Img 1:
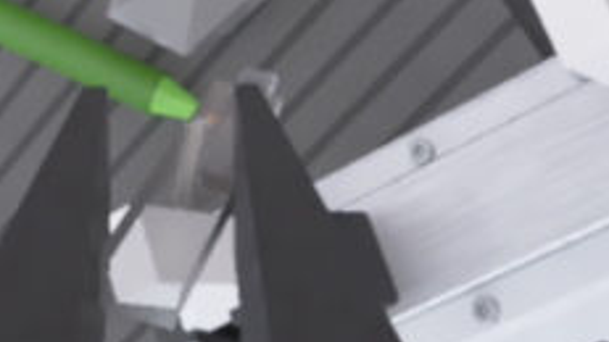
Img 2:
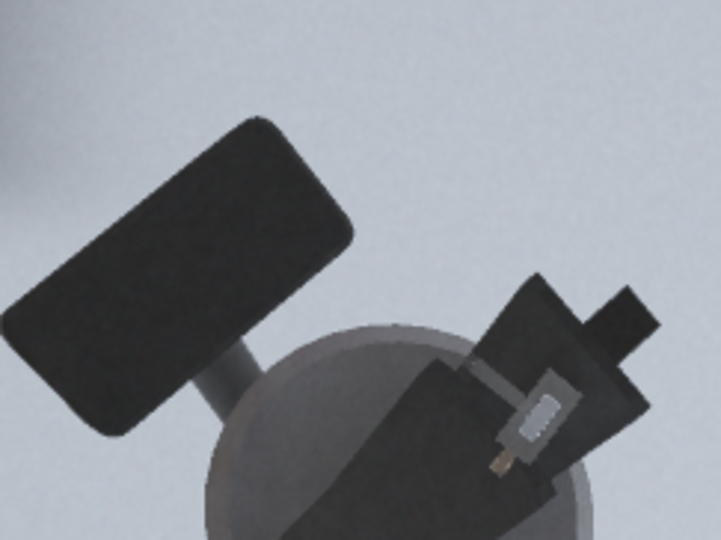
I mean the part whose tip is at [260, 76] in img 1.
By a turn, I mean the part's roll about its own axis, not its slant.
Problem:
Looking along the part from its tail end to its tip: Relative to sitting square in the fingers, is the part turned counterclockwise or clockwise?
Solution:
Clockwise

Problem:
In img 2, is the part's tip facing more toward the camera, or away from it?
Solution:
Toward

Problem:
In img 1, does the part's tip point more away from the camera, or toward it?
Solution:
Away

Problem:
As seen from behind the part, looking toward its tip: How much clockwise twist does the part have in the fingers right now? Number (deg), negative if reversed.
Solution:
10

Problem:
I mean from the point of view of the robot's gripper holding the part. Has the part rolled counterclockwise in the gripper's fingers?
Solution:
No

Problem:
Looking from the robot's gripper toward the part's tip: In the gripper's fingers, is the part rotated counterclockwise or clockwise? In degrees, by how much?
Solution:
10 deg clockwise
